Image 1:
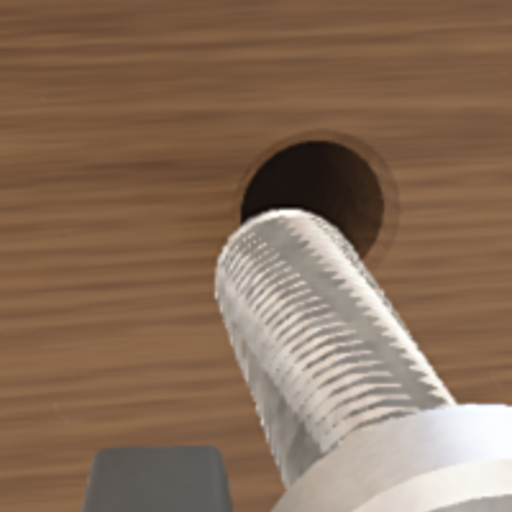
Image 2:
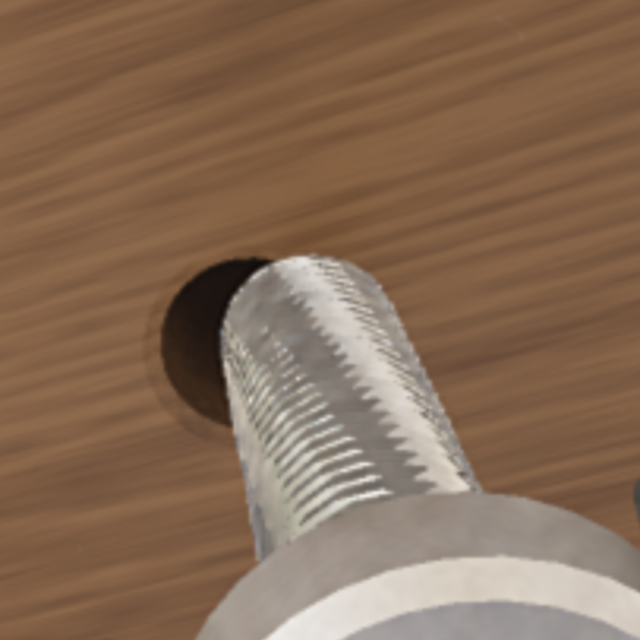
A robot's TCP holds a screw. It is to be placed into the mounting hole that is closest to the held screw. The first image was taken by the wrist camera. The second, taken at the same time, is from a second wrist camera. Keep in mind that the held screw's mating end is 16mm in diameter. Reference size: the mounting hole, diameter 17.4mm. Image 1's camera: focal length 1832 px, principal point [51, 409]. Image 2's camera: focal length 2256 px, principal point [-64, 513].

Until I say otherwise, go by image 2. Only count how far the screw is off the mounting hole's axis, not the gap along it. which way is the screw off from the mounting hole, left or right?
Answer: right

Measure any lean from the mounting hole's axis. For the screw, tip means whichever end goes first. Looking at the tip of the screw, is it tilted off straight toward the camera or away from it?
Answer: Away

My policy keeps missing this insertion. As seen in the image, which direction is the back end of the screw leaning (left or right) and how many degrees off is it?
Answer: Right, 5 degrees

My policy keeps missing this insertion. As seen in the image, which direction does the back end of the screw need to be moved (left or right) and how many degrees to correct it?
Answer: Left, 5 degrees

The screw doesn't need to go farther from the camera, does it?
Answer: Yes, it does.

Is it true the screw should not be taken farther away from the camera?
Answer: No
